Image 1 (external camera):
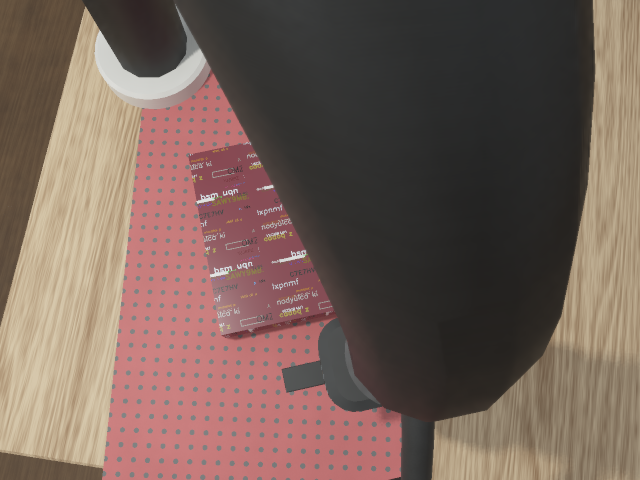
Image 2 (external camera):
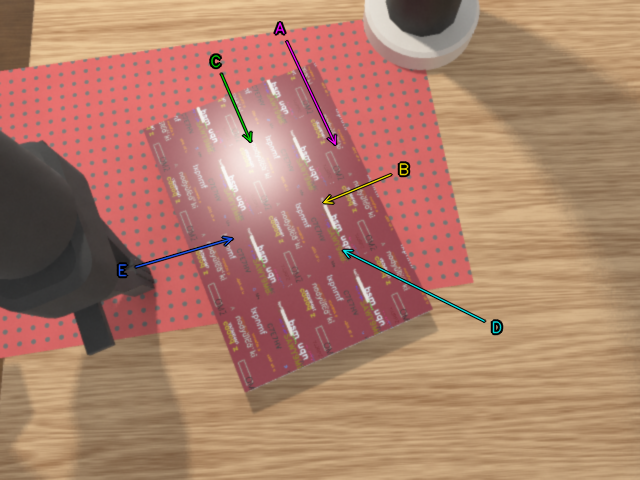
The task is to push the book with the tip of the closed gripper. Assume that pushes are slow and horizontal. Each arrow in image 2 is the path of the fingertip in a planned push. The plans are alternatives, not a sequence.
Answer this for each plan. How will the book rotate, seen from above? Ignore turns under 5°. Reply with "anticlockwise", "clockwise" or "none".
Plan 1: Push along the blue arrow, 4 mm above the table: none
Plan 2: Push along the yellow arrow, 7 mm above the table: none
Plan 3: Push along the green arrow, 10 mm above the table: none
